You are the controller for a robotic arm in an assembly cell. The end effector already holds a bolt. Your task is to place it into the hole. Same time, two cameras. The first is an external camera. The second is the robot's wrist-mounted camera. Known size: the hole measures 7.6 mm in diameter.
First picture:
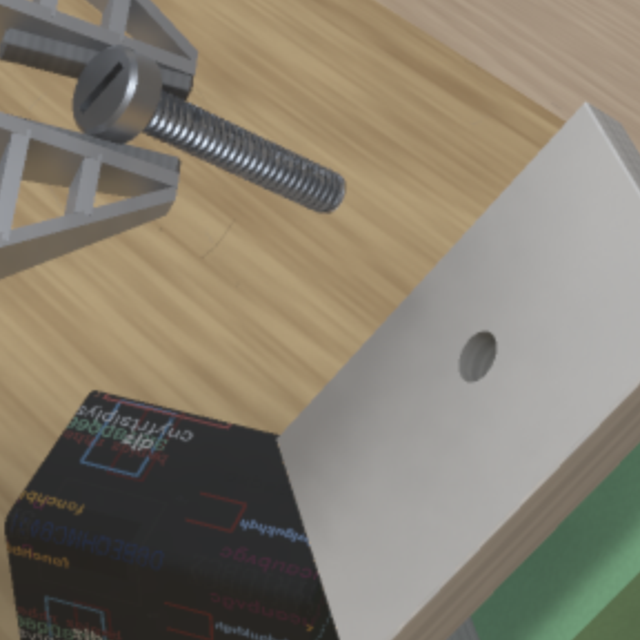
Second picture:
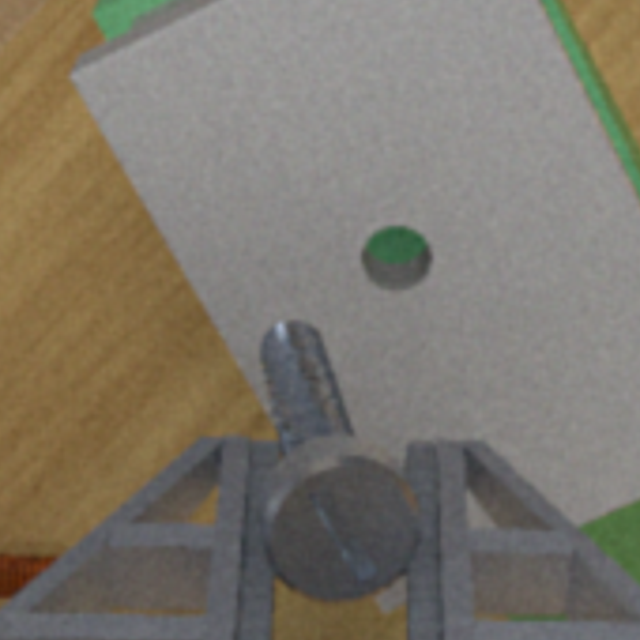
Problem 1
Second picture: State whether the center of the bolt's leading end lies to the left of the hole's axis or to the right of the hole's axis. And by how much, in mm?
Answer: 10.1 mm left

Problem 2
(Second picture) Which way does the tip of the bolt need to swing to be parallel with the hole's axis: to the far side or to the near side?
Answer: Near side

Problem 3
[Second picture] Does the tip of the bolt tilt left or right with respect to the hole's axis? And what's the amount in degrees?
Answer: 7.2 degrees left

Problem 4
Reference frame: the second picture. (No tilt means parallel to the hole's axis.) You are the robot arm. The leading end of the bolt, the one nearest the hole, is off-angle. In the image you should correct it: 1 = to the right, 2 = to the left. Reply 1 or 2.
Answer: 1

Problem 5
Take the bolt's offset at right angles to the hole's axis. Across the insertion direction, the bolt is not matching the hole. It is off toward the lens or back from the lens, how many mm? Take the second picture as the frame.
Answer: Toward the lens, 3.9 mm.

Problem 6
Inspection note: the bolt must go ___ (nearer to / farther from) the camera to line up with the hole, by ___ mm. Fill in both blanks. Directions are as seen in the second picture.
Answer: Farther from, 3.9 mm
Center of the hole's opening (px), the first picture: (477, 356)
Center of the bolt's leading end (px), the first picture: (330, 194)
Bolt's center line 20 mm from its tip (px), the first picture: (222, 143)
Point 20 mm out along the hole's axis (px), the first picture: (372, 304)
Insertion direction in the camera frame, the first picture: [0.69, 0.44, 0.57]
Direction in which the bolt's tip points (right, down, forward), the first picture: [0.62, 0.37, 0.69]
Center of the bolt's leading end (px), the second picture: (291, 349)
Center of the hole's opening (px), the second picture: (396, 258)
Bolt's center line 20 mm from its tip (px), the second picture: (314, 430)
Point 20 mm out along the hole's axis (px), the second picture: (400, 335)
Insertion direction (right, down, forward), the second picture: [-0.01, -0.31, 0.95]
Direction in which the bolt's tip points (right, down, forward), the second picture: [-0.14, -0.22, 0.97]
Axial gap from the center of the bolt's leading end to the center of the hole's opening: 32.1 mm
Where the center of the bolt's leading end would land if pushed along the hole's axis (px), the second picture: (302, 223)
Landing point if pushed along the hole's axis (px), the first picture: (500, 284)
